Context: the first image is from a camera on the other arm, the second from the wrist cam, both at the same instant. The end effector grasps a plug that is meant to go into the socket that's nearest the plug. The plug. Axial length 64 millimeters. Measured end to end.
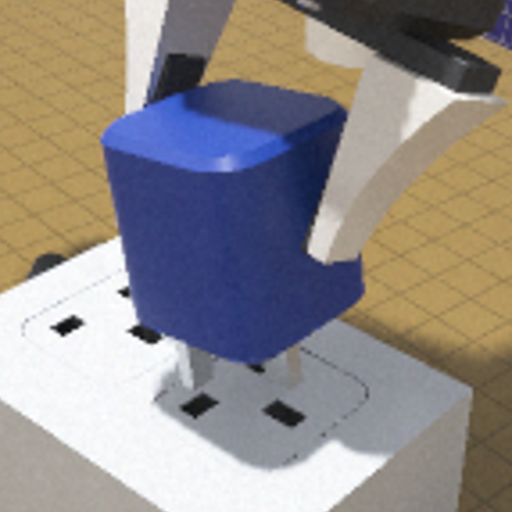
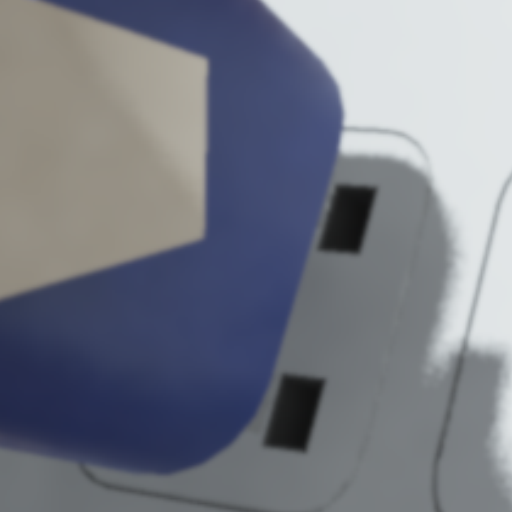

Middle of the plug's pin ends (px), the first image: (260, 373)
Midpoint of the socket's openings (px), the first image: (260, 400)
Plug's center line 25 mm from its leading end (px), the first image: (247, 279)
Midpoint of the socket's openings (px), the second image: (250, 305)
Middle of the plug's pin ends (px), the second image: (203, 285)
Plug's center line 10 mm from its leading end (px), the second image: (153, 258)
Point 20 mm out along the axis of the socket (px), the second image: (126, 250)
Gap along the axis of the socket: 8 mm
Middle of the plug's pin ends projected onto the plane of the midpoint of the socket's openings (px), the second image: (250, 305)
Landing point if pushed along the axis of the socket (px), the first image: (260, 400)

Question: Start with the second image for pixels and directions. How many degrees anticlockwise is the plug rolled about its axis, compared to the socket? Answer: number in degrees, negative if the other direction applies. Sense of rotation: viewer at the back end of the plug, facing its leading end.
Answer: -0.7

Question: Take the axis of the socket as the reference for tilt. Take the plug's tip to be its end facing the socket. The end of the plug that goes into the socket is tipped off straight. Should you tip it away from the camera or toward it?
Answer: toward

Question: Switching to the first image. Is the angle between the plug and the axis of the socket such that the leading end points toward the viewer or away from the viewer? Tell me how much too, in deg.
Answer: 6.2 deg toward

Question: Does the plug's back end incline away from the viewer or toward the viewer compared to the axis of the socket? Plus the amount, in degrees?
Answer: 6.2 deg away
